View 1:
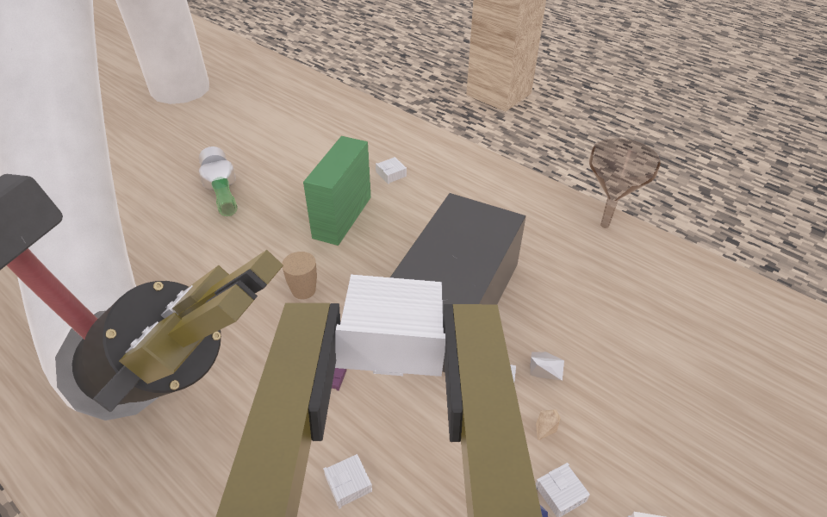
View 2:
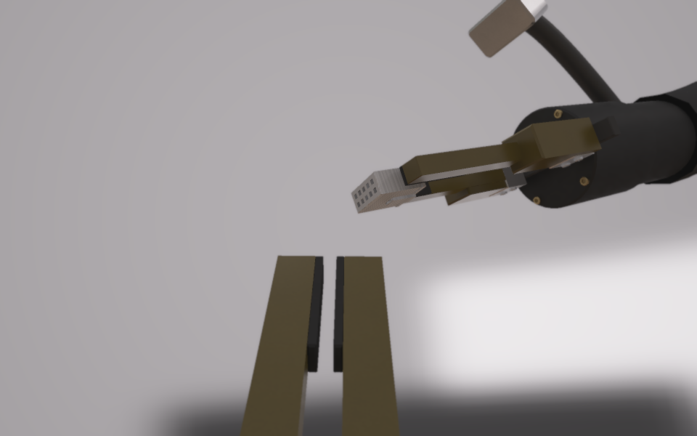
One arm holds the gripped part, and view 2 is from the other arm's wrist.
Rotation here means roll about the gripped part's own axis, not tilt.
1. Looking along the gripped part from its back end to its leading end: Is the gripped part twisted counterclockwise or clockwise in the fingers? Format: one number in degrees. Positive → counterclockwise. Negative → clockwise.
-4.2

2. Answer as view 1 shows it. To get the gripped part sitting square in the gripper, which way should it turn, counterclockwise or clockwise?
Counterclockwise

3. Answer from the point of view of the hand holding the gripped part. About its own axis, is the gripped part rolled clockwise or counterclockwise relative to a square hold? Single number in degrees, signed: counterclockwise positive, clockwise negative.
-4.2

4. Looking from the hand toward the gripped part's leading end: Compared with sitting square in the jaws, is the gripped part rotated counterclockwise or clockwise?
Clockwise
